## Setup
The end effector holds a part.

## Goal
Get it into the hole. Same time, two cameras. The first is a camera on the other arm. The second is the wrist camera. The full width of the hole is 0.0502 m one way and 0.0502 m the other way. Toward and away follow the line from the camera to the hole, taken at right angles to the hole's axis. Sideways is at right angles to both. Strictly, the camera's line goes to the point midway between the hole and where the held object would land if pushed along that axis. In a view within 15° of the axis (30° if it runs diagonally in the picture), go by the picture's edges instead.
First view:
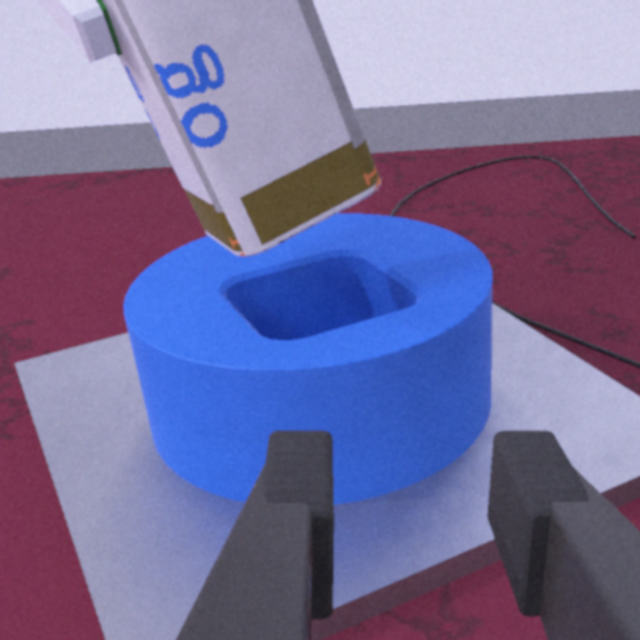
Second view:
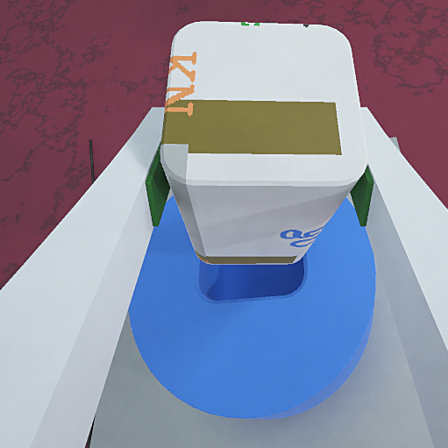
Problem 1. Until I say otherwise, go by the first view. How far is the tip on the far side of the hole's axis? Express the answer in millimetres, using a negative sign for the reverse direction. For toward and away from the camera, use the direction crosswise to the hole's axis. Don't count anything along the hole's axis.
-5.7
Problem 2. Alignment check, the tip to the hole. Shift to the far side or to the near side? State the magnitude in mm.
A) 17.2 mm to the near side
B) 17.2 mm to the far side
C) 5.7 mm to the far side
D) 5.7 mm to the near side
C
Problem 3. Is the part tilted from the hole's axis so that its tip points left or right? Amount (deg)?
17° right
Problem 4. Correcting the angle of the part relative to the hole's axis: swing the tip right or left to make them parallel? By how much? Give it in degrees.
17° left
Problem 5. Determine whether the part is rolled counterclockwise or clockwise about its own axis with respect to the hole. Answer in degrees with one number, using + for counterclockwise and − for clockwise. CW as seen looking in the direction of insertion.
-1
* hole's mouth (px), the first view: x=318, y=290
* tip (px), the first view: x=291, y=209
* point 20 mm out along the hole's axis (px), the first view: x=312, y=229
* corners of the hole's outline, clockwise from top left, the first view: x=215, y=282, x=354, y=246, x=429, y=298, x=273, y=344
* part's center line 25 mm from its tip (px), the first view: x=255, y=128
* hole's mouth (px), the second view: x=249, y=242
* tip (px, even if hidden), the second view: x=250, y=209
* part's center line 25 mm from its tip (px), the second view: x=252, y=188
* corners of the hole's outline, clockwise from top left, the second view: x=202, y=201, x=296, y=190, x=305, y=292, x=195, y=301
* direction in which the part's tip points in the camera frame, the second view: [-0.06, 0.47, 0.88]
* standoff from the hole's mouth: 28.8 mm
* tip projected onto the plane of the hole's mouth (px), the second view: x=263, y=234
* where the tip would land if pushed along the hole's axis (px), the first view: x=301, y=299
